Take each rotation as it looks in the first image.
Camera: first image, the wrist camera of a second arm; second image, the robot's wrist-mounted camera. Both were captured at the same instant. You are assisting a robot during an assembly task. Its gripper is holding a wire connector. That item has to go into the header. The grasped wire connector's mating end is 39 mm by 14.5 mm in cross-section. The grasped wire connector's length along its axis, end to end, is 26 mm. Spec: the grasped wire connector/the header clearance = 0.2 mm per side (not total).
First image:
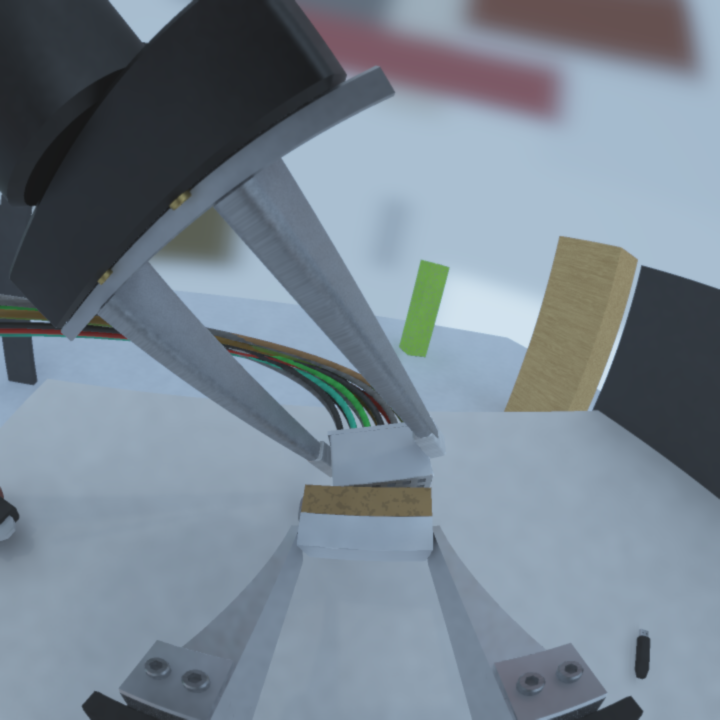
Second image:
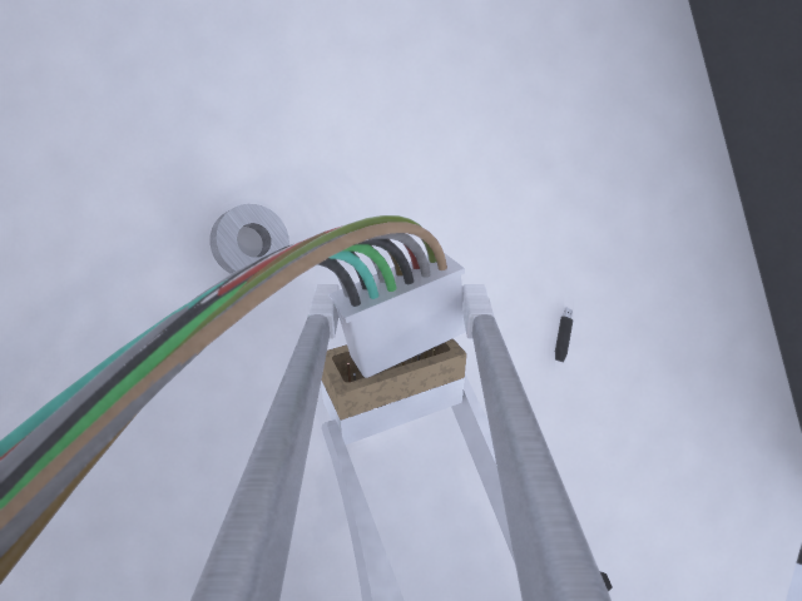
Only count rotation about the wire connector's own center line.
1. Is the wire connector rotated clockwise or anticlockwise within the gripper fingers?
clockwise
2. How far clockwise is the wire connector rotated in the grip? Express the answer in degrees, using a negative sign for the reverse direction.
26
